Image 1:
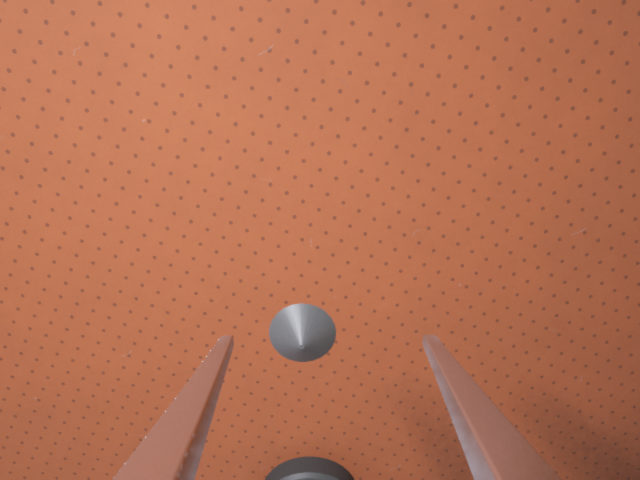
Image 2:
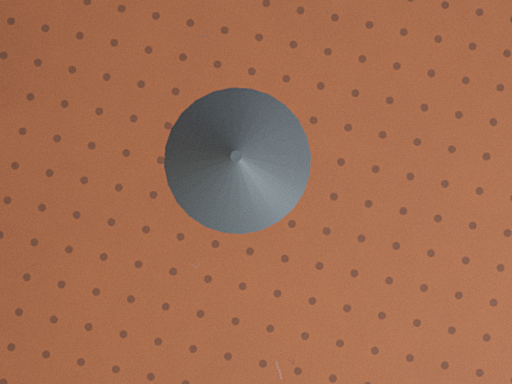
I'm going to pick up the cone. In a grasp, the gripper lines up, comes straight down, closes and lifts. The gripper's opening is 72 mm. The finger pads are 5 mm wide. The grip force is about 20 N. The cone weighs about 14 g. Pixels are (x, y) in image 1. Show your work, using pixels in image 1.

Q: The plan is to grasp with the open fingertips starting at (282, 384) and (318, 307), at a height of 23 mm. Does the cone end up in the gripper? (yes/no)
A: Way in: clear.
Between the pads: nothing. They close 4 mm short of it.
Answer: no
